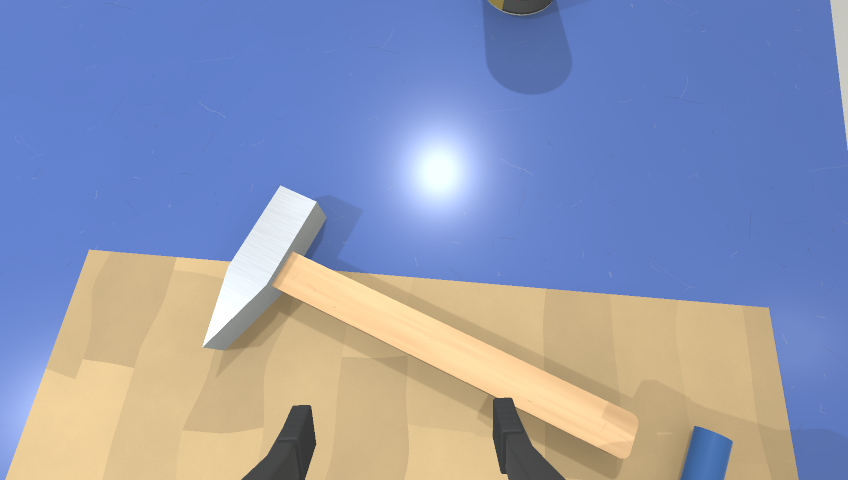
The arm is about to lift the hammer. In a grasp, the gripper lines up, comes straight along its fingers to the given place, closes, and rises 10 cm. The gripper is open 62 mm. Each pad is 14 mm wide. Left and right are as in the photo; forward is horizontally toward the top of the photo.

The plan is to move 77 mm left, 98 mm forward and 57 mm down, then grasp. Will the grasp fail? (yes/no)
no
